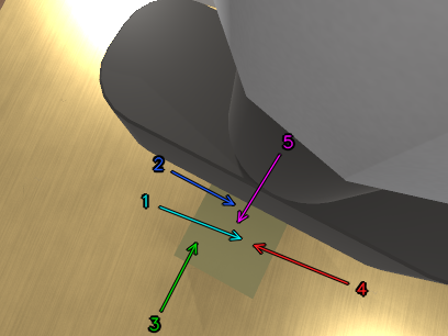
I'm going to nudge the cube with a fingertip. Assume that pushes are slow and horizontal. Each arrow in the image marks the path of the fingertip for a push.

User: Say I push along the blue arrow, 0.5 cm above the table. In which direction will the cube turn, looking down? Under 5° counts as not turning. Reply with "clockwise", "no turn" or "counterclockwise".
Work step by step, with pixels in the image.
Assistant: The push goes from (172, 171) to (233, 204).
In the image, it goes mostly right.
The center of mass is at (230, 235).
The push's line passes above the center of mass.
Pushing right, above the center of mass, turns it clockwise.
Answer: clockwise
